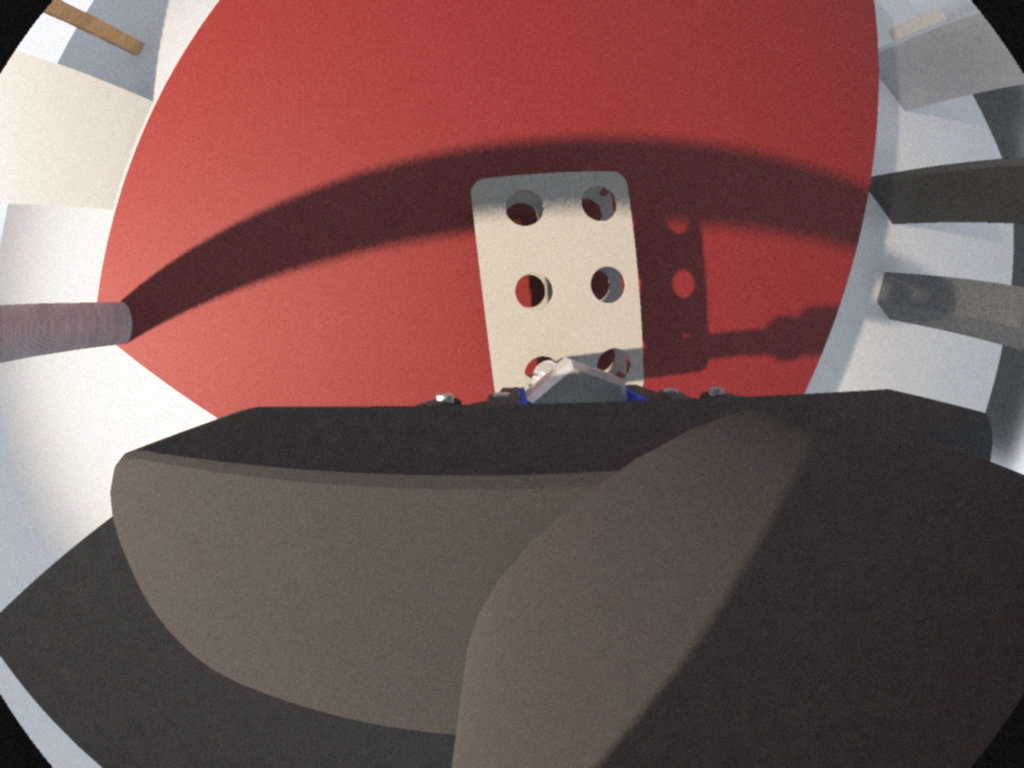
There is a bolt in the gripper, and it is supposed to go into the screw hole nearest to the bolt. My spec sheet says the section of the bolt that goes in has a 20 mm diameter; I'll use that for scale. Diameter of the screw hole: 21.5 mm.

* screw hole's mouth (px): [542, 374]
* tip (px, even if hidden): [549, 377]
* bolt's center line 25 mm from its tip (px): [554, 383]
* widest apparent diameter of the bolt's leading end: 32 px
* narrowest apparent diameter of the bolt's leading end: 32 px
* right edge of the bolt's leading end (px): [565, 377]
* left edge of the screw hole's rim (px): [524, 374]
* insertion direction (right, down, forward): [-0.04, -0.25, 0.97]
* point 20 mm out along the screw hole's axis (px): [547, 382]
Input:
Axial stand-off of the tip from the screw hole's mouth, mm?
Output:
Hard to tell when looking along the axis: probably 2 to 25 mm. A side view would settle it.
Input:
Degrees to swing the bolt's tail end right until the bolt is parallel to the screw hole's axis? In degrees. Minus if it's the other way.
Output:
2
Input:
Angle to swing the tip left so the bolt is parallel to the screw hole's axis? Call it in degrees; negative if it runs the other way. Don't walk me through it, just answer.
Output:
2
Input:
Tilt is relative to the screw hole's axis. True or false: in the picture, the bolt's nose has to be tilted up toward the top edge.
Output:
True
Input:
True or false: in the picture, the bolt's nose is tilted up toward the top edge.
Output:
False
